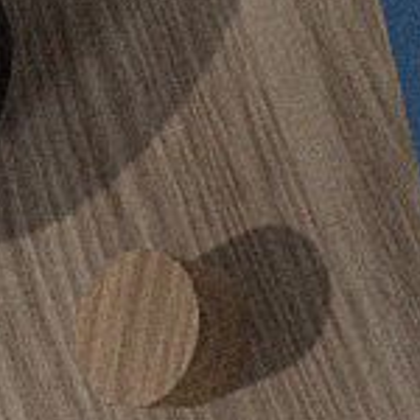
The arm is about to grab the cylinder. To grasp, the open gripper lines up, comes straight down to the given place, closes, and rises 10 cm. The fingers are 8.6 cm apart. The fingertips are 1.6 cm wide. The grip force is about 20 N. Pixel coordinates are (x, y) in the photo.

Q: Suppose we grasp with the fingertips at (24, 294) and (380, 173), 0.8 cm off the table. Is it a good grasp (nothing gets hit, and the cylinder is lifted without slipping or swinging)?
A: No
